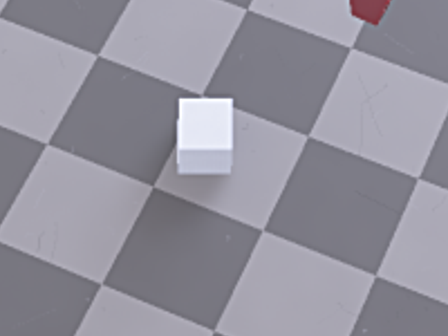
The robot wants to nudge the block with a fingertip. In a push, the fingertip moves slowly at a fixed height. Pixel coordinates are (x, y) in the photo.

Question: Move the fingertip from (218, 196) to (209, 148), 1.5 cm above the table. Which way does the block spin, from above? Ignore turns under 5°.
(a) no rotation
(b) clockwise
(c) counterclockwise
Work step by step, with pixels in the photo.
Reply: In the photo, it goes mostly up.
The center of mass is at (204, 136). Projected to the push's height, it's at (205, 131).
The push's line passes through the center of mass.
Pushing up, through the center of mass, slides it with almost no turn.
Answer: a
